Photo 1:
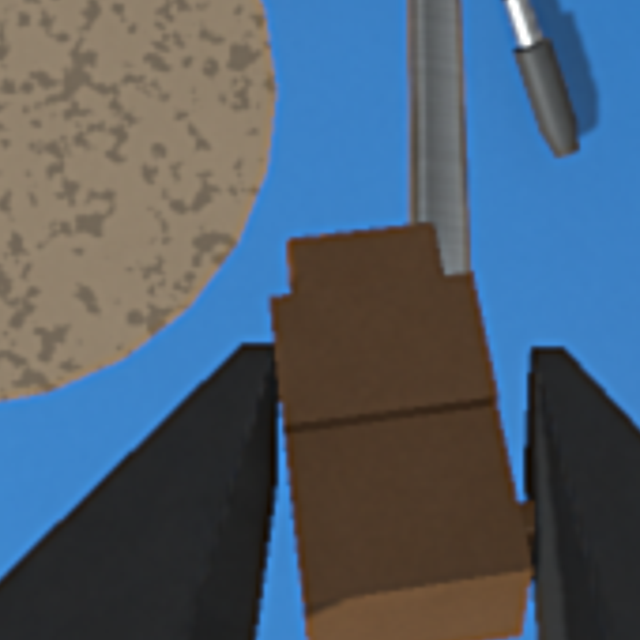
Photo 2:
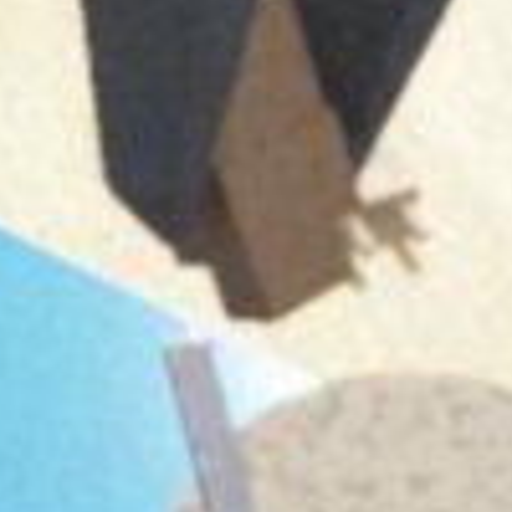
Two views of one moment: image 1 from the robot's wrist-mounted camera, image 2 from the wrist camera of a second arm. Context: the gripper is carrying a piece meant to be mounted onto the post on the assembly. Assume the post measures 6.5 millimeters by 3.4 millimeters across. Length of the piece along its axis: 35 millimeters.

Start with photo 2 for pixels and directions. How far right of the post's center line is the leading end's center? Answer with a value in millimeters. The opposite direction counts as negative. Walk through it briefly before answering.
Leading end at [290, 300], post at [183, 337]
Gap along the axis ≈ 2.3 mm
Pushed straight on, it lands at [294, 317]
Its miss has a component of 112.0 px right
Scale that way ≈ 8.2 px/mm
Offset = 112.0 / 8.2 = 13.7 mm
So: 13.7
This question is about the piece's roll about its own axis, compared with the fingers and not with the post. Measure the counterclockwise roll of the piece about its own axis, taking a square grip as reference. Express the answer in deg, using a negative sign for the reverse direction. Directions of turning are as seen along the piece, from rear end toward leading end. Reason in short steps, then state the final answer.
Across its leading end, its midline runs from [248, 324] to [331, 276]
Square in the fingers, that would run from [248, 324] to [331, 276]
So it's rolled about 0°
So: 0
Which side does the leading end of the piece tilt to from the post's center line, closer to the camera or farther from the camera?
Farther
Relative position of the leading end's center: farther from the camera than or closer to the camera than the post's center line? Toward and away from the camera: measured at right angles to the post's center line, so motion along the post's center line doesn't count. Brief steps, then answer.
Photo 2: leading end at [290, 300], post at [183, 337]
Photo 1: leading end at [361, 261], post at [441, 312]
Let g be the gap along the axis, d the offset away from photo 2's camera, and s the offset to the right in photo 2
s ≈ 13.7 mm
In photo 2 it looks 1.0 mm out along the axis: 0.98 g + 0.18 d - 0.01 s = 1.0
In photo 1 it looks -7.3 mm across the axis (right is positive): -0.58 d - 0.81 s = -7.3
Solving: g = 2.4 mm, d = -6.5 mm
So: Closer
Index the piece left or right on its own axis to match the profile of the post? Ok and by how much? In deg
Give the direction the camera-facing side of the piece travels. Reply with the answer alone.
Left, 13 degrees
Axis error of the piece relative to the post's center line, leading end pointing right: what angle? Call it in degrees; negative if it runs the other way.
5
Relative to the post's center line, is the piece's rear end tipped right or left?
Left
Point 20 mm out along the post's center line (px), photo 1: [445, 498]
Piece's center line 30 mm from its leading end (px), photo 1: [408, 560]
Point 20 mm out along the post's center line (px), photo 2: [143, 182]
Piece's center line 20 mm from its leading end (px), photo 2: [236, 145]
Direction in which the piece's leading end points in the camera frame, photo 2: [0.36, 0.88, 0.31]
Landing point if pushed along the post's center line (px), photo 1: [361, 241]
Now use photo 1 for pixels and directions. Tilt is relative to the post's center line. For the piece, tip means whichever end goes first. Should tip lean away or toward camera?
toward
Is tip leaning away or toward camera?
away
